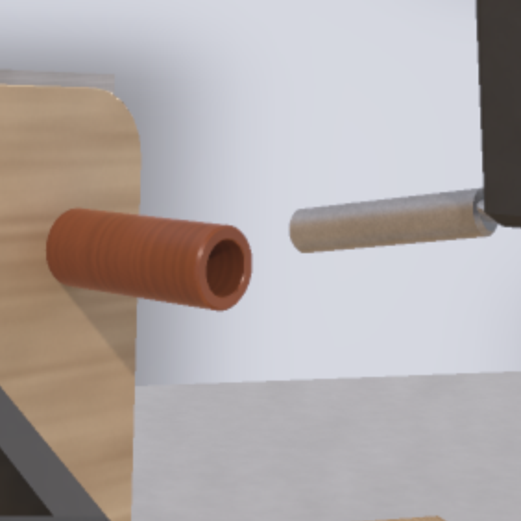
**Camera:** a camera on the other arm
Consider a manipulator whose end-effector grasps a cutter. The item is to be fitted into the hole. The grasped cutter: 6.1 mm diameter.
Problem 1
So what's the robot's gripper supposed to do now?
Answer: Tilt the cutter's back end 10° down in the image, pivoting on its leading end. Move the cutter 6.3 mm down in the image and 4.0 mm towards the camera. Then push it straight in.

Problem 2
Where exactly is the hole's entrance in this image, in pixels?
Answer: (226, 268)

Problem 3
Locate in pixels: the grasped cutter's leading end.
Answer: (299, 231)

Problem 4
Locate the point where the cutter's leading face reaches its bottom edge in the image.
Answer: (299, 249)

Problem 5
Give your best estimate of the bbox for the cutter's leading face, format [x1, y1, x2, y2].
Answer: [288, 213, 310, 249]

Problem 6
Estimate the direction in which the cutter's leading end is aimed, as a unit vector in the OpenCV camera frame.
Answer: [-0.77, 0.11, 0.63]

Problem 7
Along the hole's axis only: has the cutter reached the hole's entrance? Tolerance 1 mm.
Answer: No

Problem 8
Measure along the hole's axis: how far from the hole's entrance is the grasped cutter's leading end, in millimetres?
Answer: 8.7 mm

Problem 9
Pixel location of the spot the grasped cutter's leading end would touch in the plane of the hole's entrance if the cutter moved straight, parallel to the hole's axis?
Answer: (250, 225)

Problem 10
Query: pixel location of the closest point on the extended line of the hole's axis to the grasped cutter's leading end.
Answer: (275, 275)

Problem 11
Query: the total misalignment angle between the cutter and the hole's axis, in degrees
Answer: 10
